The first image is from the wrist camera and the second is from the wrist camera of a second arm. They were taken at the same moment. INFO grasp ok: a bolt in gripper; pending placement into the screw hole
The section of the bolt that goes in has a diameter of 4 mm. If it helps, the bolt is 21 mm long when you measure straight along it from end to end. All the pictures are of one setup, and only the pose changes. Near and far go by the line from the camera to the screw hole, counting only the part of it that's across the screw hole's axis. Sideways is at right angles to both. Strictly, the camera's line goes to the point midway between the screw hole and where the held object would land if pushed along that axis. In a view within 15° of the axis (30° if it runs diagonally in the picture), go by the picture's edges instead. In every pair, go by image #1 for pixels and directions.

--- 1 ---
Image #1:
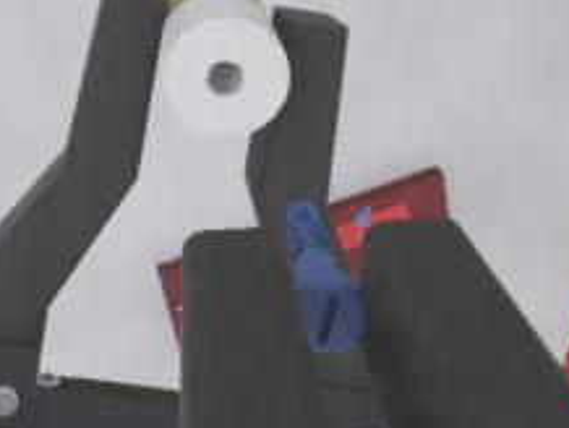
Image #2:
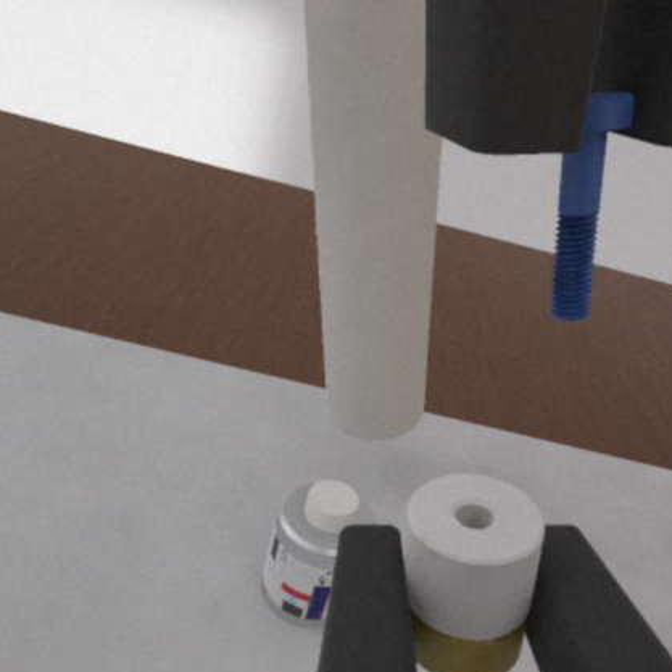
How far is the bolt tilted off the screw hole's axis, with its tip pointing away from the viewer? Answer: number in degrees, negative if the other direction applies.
3

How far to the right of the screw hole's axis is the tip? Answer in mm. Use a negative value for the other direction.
4.0

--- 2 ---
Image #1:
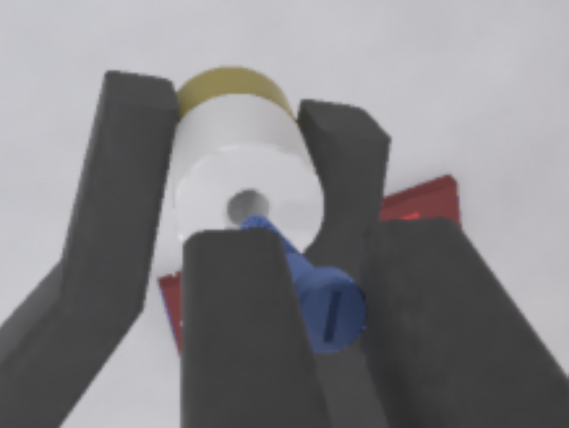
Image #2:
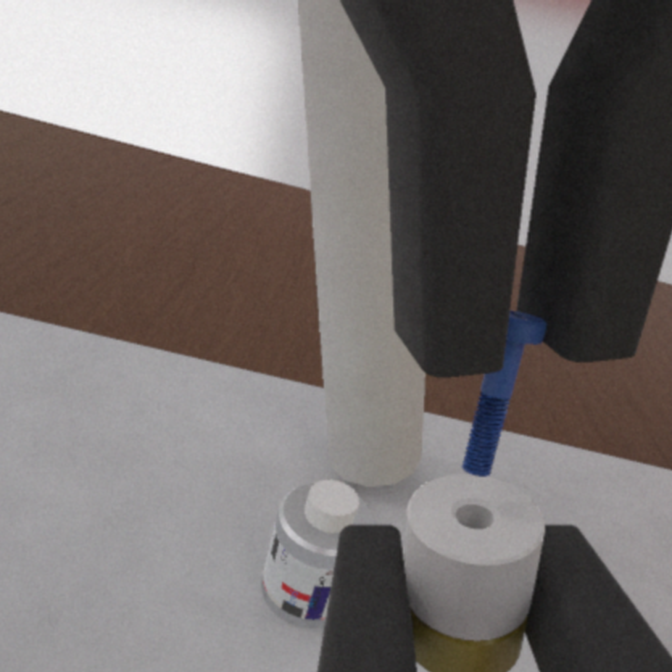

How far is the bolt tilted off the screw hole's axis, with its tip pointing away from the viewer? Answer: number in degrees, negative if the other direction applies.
7

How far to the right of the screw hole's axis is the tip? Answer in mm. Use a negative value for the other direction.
0.3

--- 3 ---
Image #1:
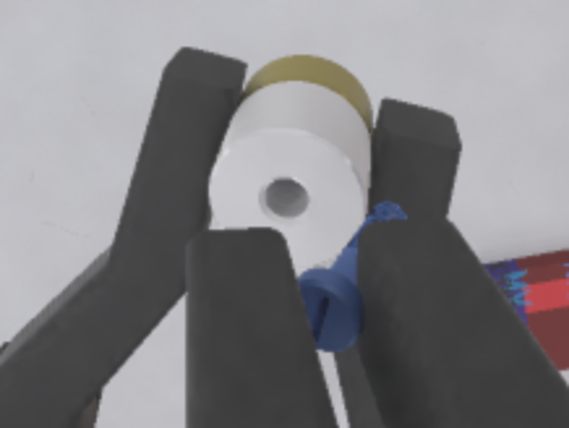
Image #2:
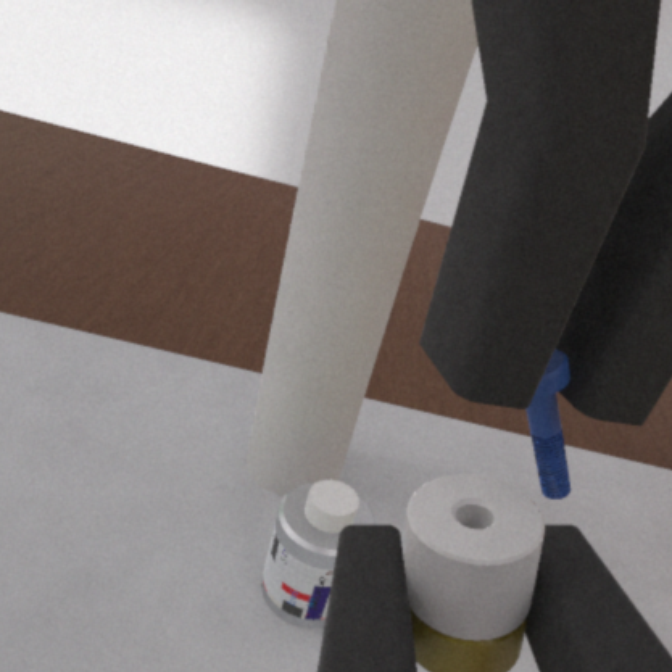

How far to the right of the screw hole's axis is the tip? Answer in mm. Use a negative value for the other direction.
11.6

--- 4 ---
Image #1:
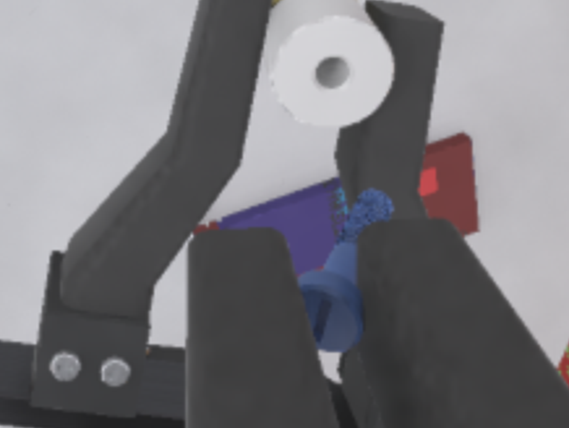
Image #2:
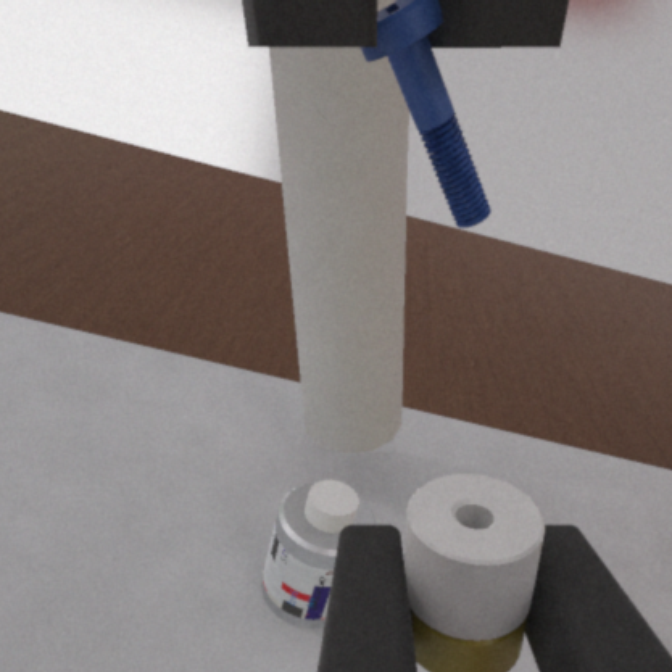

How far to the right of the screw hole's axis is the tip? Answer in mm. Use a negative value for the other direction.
-2.4

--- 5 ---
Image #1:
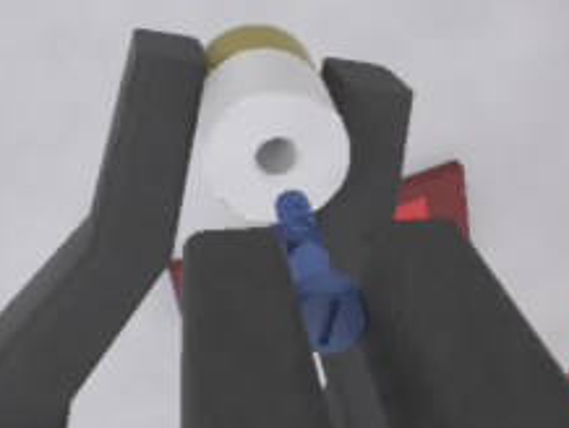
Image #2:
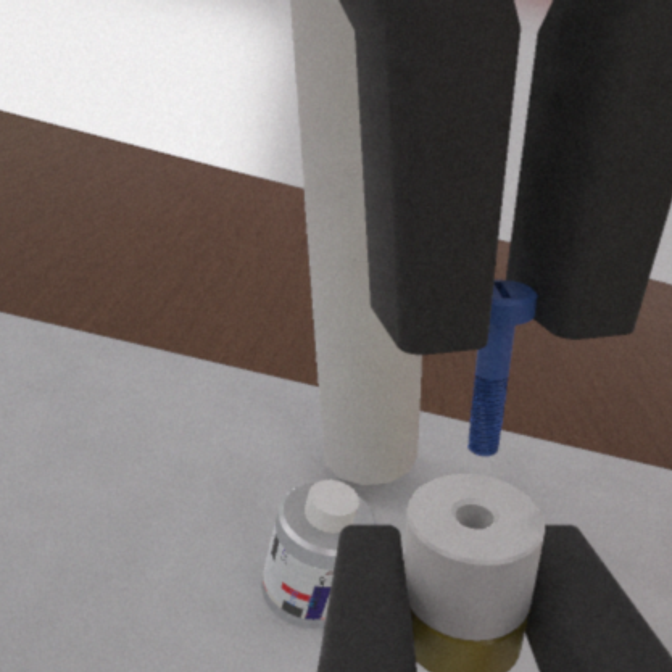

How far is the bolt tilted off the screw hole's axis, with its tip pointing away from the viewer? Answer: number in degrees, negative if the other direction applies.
0

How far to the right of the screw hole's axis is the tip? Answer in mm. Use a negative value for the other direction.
0.0

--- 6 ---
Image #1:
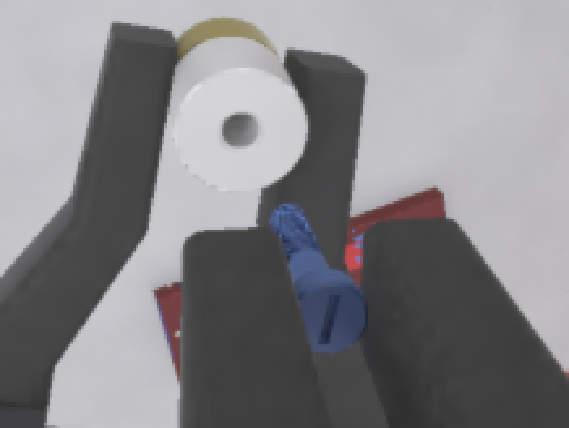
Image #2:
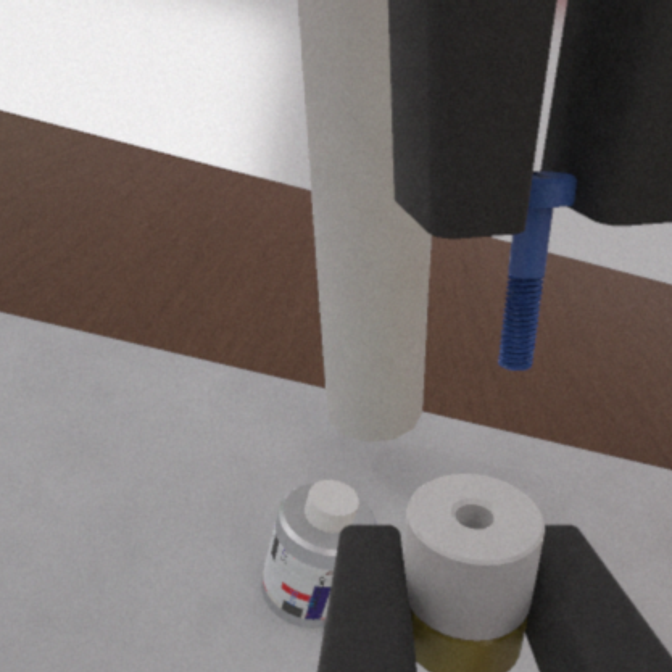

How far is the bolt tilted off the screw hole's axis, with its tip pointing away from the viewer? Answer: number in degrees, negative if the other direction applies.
3

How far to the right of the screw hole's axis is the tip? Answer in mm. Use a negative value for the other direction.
2.0
